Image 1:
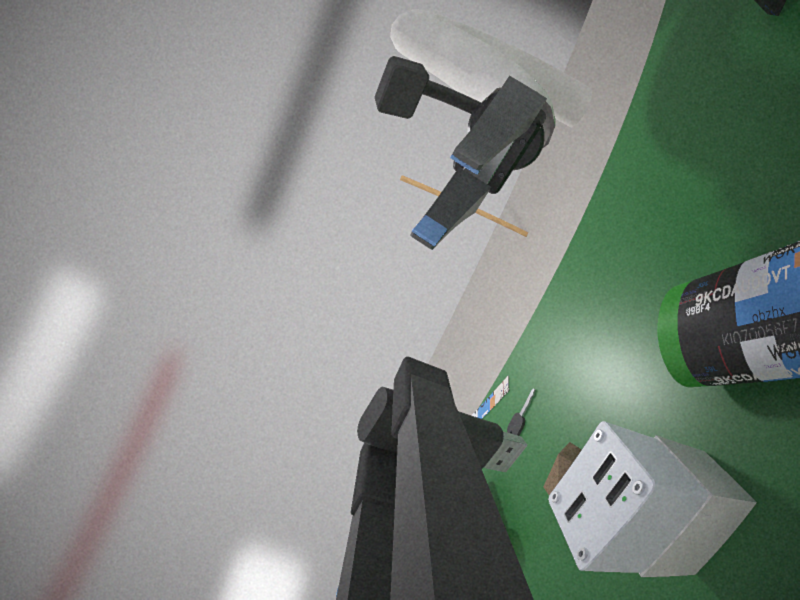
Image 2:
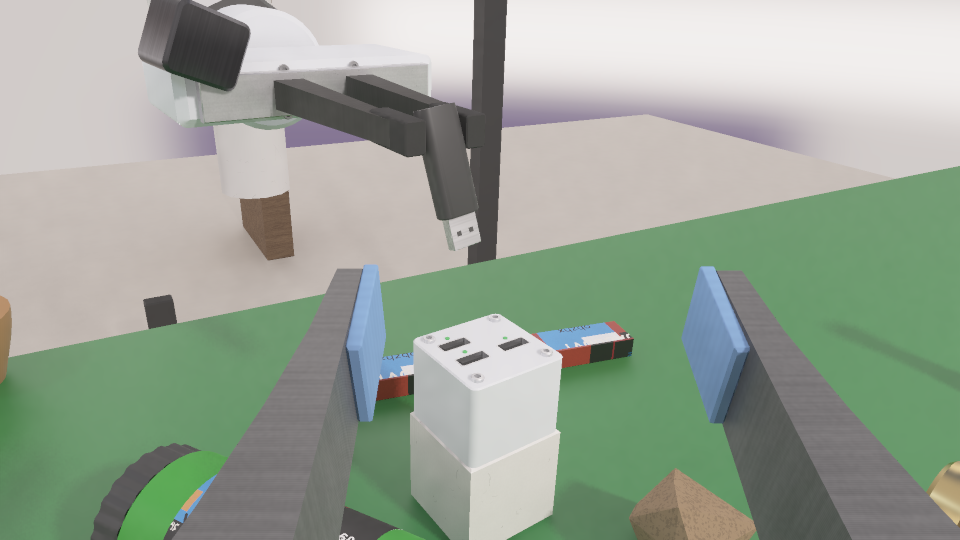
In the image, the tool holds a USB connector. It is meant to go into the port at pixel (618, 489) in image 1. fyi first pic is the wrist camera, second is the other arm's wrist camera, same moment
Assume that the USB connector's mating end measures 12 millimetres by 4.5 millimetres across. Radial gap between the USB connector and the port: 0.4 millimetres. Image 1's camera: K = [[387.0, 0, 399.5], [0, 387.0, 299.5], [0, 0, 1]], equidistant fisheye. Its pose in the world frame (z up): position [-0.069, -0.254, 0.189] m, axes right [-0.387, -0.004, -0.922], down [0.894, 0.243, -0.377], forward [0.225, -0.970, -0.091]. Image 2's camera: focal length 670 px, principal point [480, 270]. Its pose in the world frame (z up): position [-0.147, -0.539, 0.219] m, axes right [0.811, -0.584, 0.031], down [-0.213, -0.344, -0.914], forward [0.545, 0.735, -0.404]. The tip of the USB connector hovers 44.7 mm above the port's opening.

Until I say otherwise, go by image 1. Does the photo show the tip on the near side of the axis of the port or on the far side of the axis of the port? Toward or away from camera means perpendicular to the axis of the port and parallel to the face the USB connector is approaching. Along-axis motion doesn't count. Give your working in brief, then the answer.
Image 1: tip at [513, 454], port at [618, 489]
Image 2: tip at [465, 245], port at [454, 344]
Let g be the gap along the axis, d the offset away from image 1's camera, and s the offset downward in image 1
s ≈ -2.8 mm
In image 1 it looks 35.1 mm out along the axis: 0.71 g + 0.71 d + 0.01 s = 35.1
In image 2 it looks 36.3 mm out along the axis: 0.86 g - 0.22 d + 0.45 s = 36.3
Solving: g = 44.9 mm, d = 4.6 mm
Answer: far side

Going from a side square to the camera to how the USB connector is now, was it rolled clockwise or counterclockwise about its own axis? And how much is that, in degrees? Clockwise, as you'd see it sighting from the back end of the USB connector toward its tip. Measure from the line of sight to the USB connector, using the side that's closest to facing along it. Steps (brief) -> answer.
Across its tip, its midline runs from [503, 468] to [524, 440]
Square to the camera, that would run from [508, 472] to [518, 436]
So it's rolled about 31° clockwise
Answer: clockwise, 31°

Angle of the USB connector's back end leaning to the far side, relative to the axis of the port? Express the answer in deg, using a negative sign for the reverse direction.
-16

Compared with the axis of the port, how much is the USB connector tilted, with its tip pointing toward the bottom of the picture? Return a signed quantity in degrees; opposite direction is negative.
-2
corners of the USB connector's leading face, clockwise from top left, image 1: [521, 436], [528, 445], [505, 472], [500, 463]
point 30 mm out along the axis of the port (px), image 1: [555, 475]
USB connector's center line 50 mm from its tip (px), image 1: [375, 415]
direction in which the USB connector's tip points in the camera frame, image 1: [0.84, 0.40, 0.36]
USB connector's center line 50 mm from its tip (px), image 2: [434, 110]
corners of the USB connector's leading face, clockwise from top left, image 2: [448, 250], [474, 240], [481, 241], [455, 251]
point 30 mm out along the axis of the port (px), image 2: [455, 276]
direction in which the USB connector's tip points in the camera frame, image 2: [0.21, 0.94, 0.26]
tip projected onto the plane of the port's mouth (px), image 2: [462, 350]
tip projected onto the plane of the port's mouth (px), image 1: [611, 480]

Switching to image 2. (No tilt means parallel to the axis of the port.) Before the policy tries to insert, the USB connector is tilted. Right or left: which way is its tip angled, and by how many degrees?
Right, 14 degrees

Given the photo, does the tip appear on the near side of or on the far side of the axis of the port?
near side

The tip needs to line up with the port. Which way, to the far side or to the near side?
far side
